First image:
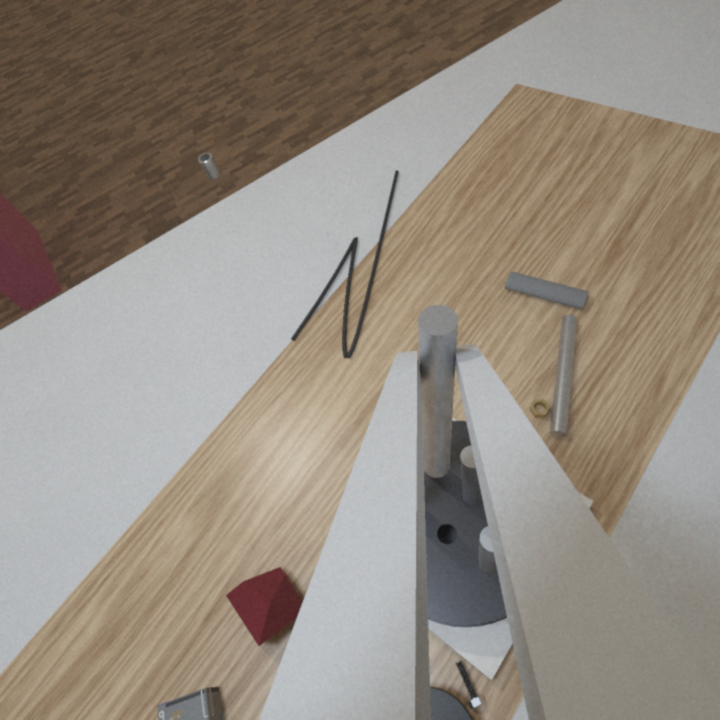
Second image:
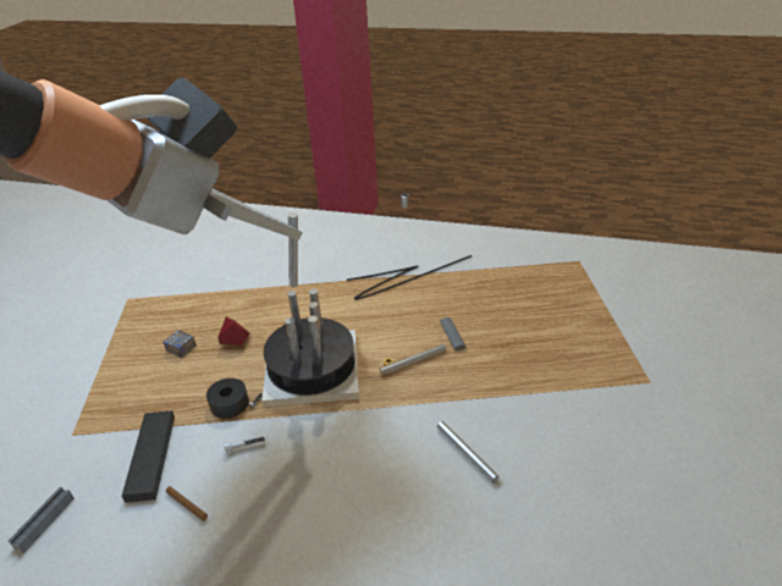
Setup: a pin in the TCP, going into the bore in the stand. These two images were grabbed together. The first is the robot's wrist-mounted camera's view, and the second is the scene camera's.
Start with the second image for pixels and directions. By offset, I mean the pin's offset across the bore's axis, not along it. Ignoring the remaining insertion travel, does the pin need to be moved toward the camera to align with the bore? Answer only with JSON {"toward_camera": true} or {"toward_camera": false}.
{"toward_camera": true}
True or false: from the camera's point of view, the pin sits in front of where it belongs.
False
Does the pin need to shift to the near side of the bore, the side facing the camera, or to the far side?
near
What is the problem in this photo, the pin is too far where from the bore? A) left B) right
B
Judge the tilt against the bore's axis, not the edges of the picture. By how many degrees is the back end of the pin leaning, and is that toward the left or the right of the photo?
7°, toward the right.
